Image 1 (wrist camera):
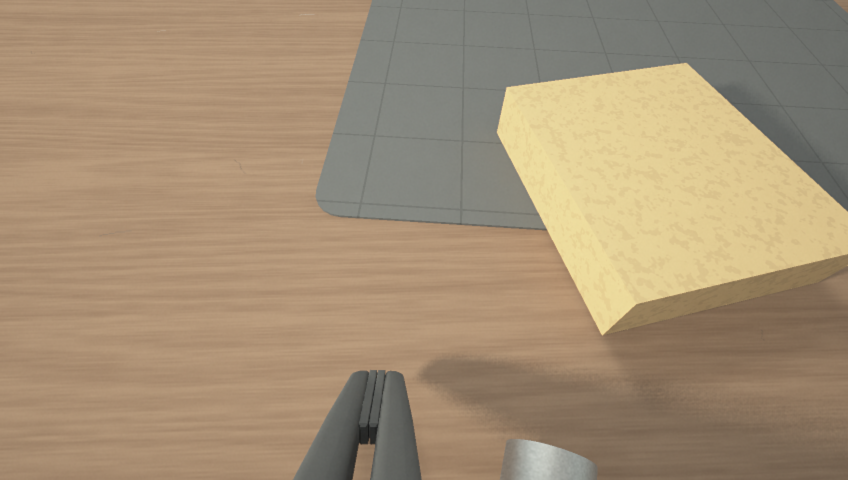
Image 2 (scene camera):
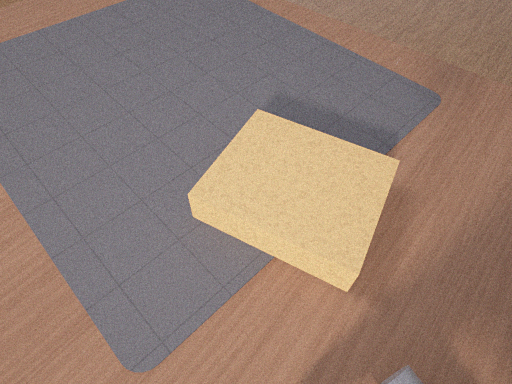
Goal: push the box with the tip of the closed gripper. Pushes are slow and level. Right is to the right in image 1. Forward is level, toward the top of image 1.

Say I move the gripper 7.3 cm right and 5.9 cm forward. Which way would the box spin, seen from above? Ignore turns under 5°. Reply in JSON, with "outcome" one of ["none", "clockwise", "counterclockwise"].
{"outcome": "none"}
